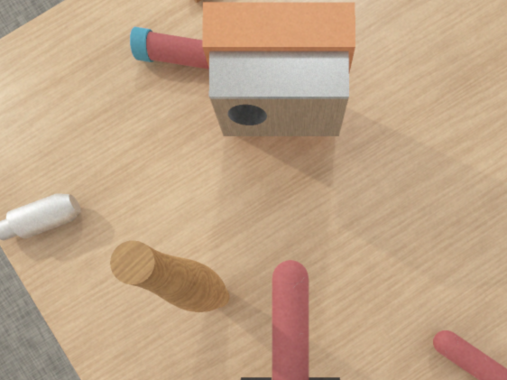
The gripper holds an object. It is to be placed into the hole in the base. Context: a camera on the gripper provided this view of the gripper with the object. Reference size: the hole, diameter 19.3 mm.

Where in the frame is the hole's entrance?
(247, 115)
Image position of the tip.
(290, 260)
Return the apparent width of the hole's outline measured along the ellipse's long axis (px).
39 px
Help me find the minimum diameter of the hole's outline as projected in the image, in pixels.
21 px
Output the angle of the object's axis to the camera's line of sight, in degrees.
80°
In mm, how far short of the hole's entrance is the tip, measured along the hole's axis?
77 mm
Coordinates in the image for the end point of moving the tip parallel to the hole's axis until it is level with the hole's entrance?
(290, 82)
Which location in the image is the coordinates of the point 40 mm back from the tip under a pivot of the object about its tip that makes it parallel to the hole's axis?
(290, 357)
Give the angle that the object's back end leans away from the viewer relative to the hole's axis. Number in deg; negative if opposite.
0
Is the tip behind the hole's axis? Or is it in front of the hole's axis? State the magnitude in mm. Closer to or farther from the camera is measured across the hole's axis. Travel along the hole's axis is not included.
in front, 27 mm
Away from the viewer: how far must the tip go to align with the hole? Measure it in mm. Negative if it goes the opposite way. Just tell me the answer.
27
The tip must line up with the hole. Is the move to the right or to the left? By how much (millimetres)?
left, 20 mm
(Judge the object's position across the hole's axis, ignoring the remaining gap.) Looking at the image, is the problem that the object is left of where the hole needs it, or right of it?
It's right of it.
